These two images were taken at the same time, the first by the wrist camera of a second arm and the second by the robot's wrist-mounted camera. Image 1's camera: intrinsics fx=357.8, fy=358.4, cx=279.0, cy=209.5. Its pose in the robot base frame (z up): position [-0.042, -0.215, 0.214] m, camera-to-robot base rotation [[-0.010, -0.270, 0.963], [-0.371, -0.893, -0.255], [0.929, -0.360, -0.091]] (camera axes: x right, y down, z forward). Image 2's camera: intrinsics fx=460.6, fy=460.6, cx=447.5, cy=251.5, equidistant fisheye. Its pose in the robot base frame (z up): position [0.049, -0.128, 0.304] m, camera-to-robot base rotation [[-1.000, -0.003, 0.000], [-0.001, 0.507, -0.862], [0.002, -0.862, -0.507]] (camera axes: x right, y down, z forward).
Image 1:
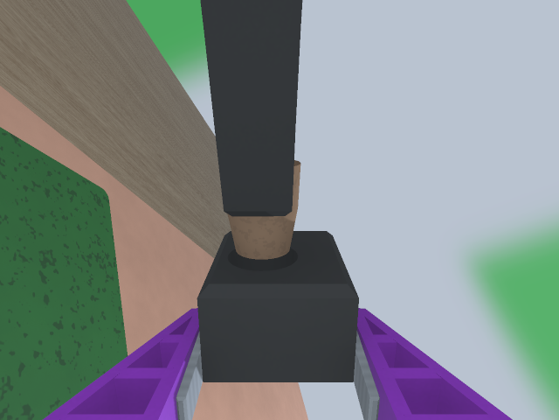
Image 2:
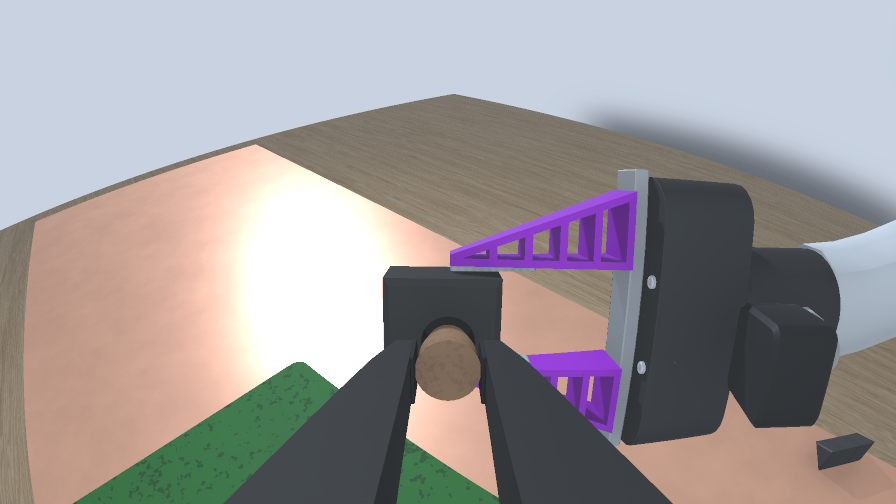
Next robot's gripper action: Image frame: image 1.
It's lined up and straight, so guide it straight in.
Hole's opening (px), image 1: [262, 255]
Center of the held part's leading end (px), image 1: [262, 248]
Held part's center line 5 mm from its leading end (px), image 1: [262, 231]
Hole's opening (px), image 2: [448, 342]
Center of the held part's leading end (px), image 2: [448, 344]
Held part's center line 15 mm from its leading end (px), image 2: [448, 361]
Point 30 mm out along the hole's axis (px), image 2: [448, 377]
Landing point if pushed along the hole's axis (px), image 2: [448, 342]
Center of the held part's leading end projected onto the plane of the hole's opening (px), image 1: [262, 255]
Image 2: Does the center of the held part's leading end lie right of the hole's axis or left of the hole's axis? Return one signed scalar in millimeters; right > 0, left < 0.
0
